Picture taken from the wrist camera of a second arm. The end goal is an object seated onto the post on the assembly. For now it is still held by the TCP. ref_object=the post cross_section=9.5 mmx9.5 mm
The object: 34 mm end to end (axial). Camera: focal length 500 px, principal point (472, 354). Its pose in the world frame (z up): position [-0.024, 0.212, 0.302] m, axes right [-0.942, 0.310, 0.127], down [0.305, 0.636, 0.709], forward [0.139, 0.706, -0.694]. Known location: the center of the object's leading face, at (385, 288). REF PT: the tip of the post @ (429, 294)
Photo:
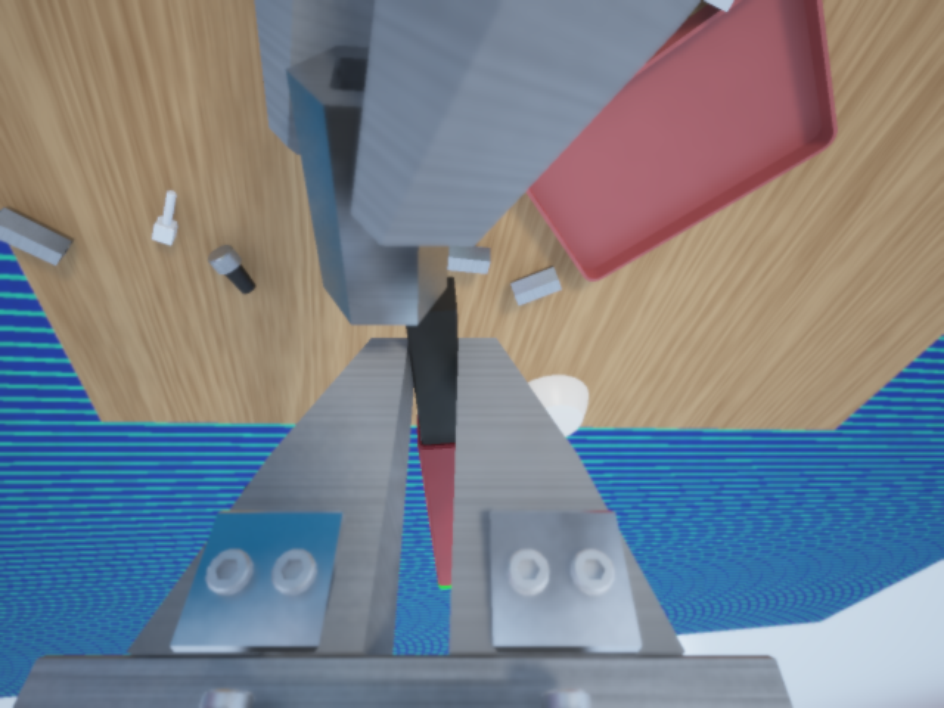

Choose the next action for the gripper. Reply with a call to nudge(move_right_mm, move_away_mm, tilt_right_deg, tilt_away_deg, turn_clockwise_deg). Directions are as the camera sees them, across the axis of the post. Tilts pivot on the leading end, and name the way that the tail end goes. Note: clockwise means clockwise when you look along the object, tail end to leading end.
nudge(7.5, 2.6, -5, 2, 0)
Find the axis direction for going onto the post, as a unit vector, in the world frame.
[0.31, 0.95, -0.03]
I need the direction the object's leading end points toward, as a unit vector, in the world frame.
[0.39, 0.92, -0.07]
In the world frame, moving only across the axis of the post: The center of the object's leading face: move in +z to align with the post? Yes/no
no
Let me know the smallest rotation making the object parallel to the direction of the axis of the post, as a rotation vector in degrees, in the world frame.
[2, 0, 5]
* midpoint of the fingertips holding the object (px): (362, 188)
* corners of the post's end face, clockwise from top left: (403, 278), (454, 276), (457, 310), (403, 313)
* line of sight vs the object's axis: 48°
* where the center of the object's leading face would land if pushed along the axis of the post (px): (389, 308)
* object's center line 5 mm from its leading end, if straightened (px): (382, 264)
